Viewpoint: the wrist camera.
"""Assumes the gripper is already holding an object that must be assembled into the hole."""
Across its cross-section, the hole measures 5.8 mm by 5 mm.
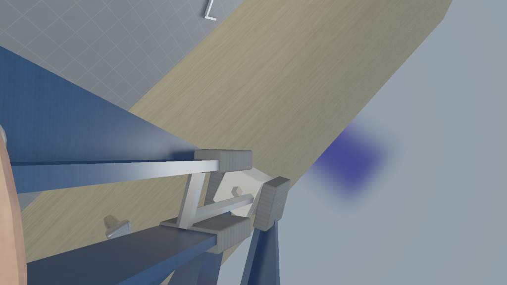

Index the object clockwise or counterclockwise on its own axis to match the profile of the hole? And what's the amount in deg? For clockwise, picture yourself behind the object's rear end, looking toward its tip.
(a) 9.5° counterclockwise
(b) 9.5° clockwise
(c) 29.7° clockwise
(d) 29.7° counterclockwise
b

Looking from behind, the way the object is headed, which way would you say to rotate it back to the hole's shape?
Clockwise.

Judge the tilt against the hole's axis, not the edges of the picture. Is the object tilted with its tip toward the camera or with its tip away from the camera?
It's tilted 5.1° with its tip toward the camera.

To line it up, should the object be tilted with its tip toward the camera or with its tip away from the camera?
Tilt it 5.1° with its tip away from the camera.

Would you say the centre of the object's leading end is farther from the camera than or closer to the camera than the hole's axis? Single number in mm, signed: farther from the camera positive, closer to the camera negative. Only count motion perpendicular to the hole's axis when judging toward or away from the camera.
-6.2

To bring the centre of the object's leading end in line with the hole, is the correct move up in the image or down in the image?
up
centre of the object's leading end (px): x=249, y=198
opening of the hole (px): x=236, y=192
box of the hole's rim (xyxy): [231, 186, 241, 197]
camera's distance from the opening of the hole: 14.8 cm
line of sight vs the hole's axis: 24.6°
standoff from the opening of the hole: 0.9 mm
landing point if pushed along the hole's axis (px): x=250, y=198
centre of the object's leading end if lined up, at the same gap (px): x=235, y=192
